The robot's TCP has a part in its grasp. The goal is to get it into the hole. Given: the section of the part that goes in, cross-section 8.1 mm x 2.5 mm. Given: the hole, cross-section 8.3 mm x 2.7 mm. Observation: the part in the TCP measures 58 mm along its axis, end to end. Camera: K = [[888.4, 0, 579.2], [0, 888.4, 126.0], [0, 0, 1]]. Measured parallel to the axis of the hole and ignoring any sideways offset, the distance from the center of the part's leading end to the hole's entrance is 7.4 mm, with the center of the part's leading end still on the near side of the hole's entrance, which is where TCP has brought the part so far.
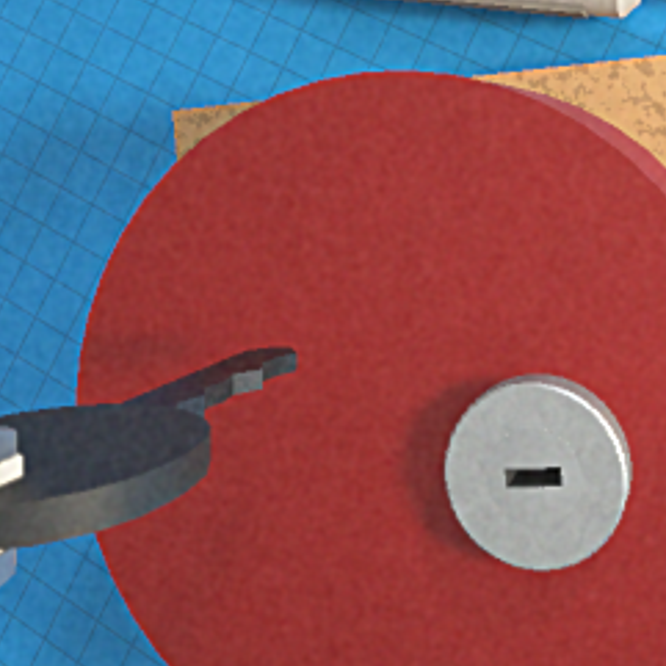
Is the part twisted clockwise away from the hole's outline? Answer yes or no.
Yes
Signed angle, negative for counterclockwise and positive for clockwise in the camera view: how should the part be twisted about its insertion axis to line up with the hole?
-6°
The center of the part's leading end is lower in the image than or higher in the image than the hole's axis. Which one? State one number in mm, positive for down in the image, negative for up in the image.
-17.6
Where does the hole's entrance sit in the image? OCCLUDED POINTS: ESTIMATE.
[533, 477]
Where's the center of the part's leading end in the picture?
[283, 355]
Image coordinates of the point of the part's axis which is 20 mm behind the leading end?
[199, 394]
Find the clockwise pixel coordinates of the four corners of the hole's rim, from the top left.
[504, 468], [561, 467], [562, 486], [506, 487]
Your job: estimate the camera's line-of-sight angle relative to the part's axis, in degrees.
31
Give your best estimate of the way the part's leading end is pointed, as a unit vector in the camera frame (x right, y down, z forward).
[0.17, 0.02, 0.99]
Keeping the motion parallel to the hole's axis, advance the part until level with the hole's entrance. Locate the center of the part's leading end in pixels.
[308, 343]
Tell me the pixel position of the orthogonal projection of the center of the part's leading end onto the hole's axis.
[521, 498]
